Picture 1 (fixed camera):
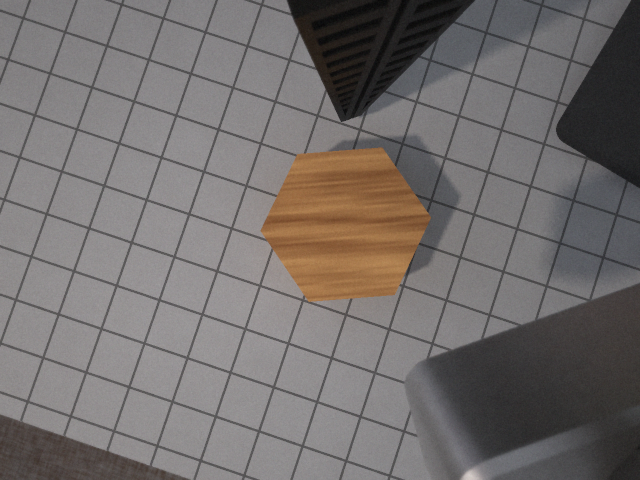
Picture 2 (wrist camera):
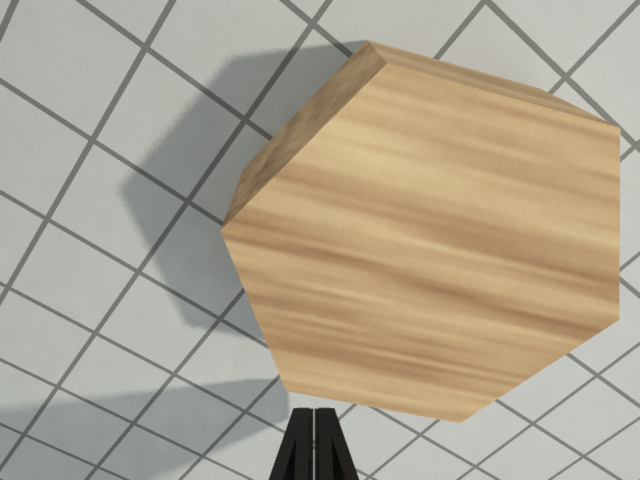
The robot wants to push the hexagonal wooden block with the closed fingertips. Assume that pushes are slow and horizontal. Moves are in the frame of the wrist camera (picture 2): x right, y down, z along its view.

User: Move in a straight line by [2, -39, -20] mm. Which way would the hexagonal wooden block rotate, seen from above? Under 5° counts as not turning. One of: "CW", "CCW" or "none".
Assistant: CW

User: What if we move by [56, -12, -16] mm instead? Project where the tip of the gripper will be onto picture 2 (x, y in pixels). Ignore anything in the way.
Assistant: [549, 404]

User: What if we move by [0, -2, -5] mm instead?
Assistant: [313, 429]

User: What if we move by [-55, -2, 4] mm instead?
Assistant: [113, 415]

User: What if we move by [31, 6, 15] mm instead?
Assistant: [418, 429]
